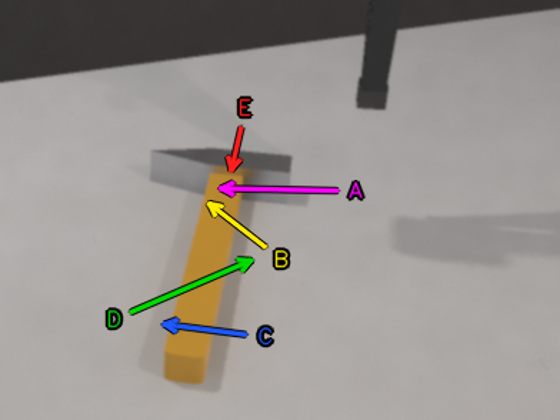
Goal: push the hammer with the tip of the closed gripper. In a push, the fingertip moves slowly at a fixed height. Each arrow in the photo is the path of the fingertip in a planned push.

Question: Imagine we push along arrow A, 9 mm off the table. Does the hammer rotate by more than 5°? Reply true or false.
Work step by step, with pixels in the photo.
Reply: The push goes from (337, 190) to (221, 188).
In the photo, it goes mostly left.
The center of mass is at (230, 184).
The push's line passes through the center of mass.
Pushing left, through the center of mass, slides it with almost no turn.
Answer: false
